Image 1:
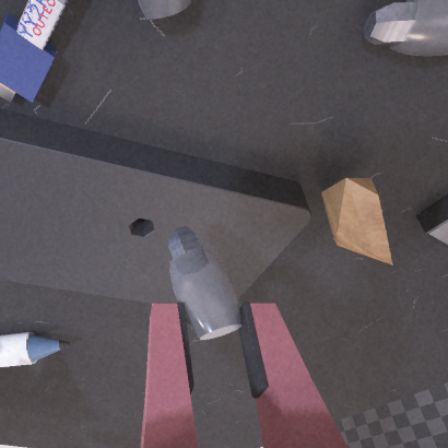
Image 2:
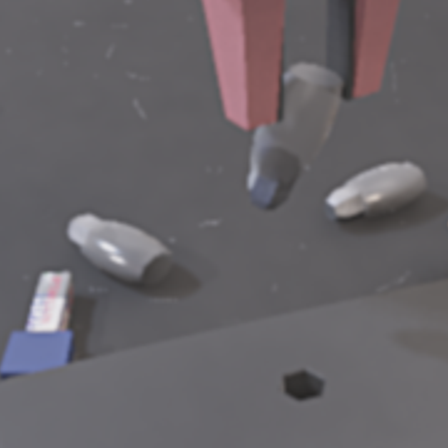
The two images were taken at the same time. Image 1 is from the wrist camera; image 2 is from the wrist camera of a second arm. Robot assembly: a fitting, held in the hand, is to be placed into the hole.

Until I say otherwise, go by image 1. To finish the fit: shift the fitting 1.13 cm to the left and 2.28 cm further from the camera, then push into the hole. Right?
Not yet. Swing the fitting's tail end 14° to the left and 14° nearer to the camera, pivoting on its tip. Roll it 15° clockwise, as seen from its tail end. Then make that move, and push it straight in.
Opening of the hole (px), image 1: [141, 228]
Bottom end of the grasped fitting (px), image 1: [179, 232]
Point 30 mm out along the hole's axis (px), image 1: [145, 296]
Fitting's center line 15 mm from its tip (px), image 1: [199, 280]
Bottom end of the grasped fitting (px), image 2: [262, 203]
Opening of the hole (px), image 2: [303, 384]
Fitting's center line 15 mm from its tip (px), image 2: [288, 140]
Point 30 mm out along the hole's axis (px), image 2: [306, 257]
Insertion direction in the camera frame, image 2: [0.03, 0.70, 0.71]
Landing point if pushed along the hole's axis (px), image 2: [263, 308]
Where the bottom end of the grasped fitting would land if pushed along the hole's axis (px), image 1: [171, 169]
